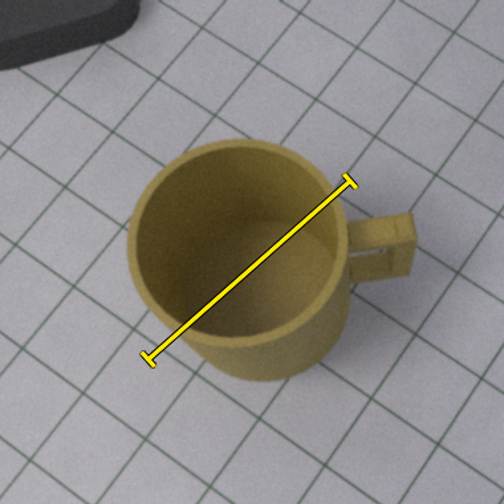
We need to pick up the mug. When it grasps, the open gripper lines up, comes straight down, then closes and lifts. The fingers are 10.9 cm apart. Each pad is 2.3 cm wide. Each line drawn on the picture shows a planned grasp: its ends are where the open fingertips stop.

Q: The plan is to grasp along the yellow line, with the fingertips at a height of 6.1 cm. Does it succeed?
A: Yes
